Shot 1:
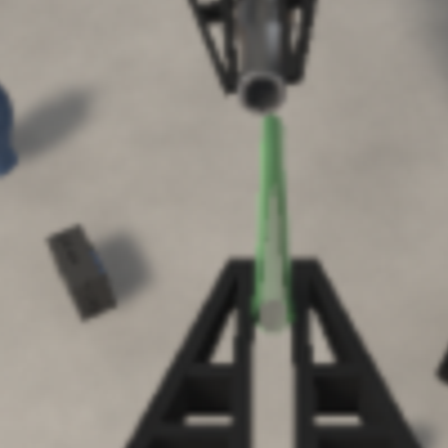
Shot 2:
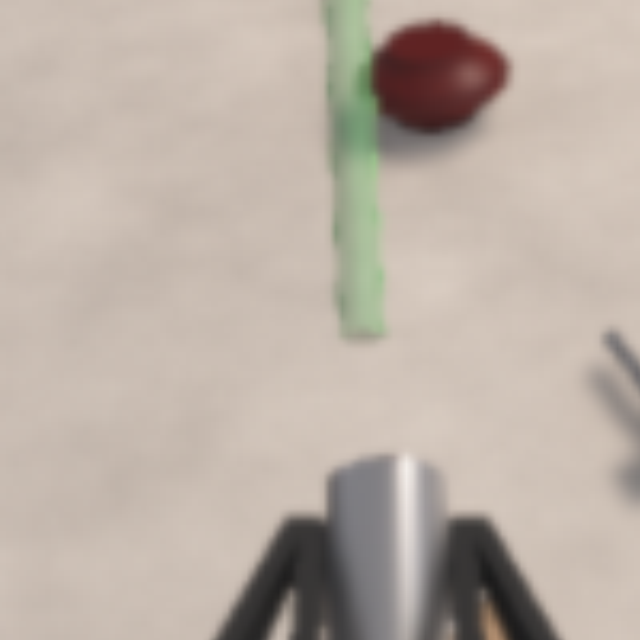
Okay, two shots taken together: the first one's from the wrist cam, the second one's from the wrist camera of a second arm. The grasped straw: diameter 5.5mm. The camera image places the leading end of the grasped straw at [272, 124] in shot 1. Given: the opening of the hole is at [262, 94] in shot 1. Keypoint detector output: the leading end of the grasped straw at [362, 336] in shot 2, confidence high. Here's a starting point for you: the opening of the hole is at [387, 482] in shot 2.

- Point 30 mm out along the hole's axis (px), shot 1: [261, 149]
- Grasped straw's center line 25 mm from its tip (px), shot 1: [272, 146]
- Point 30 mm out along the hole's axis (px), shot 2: [387, 259]
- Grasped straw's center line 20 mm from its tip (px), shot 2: [354, 176]
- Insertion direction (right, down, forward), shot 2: [0.00, 0.80, -0.60]
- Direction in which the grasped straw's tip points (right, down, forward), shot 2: [0.05, 0.94, -0.35]
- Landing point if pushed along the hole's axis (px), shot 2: [361, 481]
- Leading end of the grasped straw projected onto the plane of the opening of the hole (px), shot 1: [272, 91]
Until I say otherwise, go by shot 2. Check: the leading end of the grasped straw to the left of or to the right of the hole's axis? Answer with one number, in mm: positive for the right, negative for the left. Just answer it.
-3
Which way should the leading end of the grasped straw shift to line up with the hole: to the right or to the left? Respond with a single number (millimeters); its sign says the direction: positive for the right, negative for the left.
3
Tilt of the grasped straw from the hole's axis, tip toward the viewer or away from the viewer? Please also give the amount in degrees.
16° away
